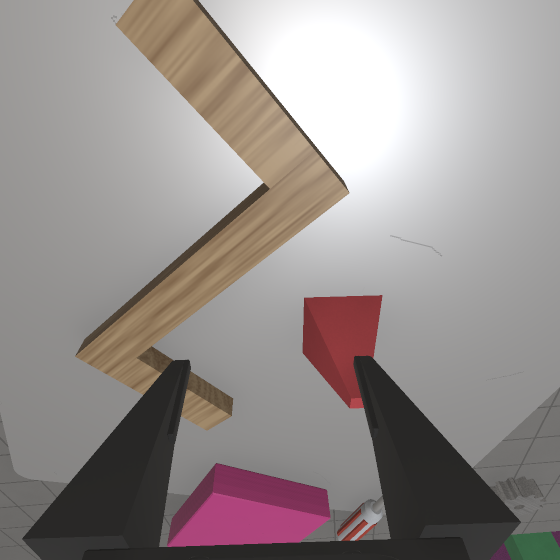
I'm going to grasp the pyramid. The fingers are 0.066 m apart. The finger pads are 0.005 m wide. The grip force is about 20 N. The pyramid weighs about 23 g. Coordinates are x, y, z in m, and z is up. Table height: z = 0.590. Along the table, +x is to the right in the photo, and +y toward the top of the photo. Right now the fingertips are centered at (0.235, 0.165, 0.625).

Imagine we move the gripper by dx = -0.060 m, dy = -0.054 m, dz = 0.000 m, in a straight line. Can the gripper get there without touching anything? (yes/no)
no

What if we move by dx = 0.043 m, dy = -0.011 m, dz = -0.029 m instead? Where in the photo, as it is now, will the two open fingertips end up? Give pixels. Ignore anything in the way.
(292, 331) and (427, 328)
